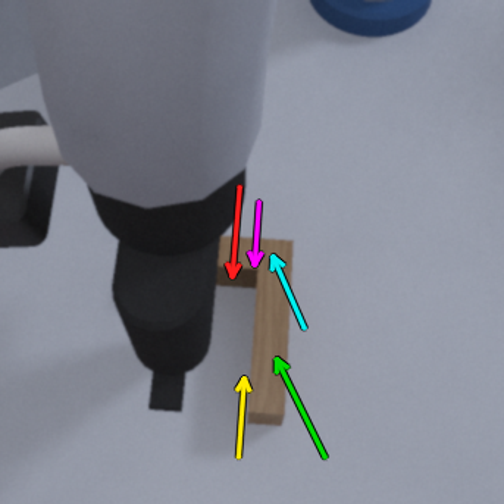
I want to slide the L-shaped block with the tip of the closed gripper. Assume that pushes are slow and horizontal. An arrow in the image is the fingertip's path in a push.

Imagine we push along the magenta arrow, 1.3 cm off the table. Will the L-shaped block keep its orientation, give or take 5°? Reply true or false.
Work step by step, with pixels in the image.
The push goes from (259, 201) to (254, 264).
In the image, it goes mostly down.
The center of mass is at (250, 306).
The push's line passes through the center of mass.
Pushing down, through the center of mass, slides it with almost no turn.
Answer: true
